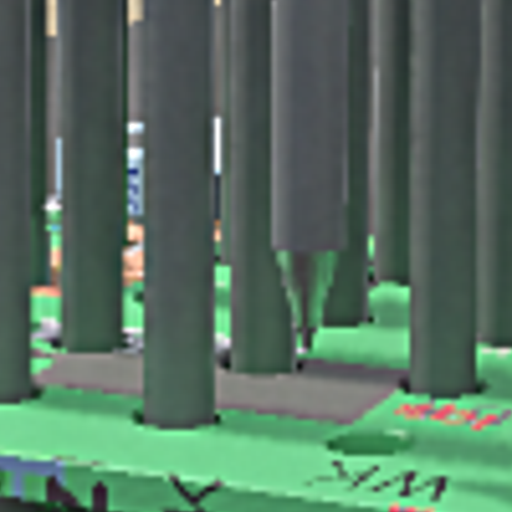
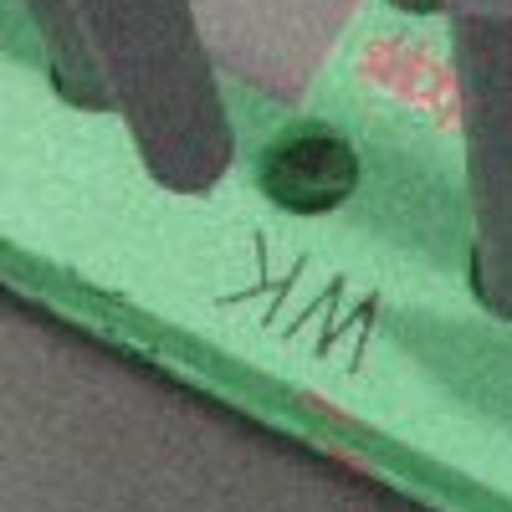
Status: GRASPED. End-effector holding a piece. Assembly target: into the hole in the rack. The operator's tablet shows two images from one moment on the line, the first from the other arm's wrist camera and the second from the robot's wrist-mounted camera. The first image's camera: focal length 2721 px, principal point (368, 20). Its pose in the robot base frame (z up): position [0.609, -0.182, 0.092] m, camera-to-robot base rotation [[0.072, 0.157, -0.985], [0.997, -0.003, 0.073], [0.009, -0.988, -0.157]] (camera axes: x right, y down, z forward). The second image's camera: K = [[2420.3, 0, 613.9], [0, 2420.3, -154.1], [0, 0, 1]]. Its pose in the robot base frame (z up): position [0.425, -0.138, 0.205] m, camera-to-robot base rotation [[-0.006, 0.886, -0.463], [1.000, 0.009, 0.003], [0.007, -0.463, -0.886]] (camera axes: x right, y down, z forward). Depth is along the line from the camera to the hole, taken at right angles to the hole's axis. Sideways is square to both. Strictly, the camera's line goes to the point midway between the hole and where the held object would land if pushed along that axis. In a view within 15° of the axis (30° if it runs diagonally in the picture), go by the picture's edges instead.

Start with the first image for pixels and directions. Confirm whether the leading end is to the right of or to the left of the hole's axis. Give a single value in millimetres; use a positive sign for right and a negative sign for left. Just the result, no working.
-6
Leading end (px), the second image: (206, 196)
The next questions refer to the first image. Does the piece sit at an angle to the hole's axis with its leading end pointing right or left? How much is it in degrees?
Left, 0.4°
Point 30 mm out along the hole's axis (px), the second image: (265, 23)
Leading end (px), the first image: (306, 350)
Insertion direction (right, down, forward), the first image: [-0.01, 0.99, 0.16]
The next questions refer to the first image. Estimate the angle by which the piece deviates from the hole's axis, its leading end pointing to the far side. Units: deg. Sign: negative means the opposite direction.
-0.4
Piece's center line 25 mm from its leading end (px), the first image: (310, 90)
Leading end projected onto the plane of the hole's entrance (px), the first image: (306, 463)
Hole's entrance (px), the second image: (308, 164)
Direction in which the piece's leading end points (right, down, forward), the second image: [-0.01, 0.47, 0.88]
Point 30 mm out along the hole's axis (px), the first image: (371, 139)
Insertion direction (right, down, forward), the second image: [-0.01, 0.46, 0.89]
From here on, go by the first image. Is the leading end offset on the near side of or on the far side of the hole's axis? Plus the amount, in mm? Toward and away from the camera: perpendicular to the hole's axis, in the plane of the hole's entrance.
Near side, 7 mm
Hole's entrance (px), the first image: (368, 440)
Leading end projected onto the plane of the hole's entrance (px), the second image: (225, 240)
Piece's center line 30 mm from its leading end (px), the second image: (147, 46)
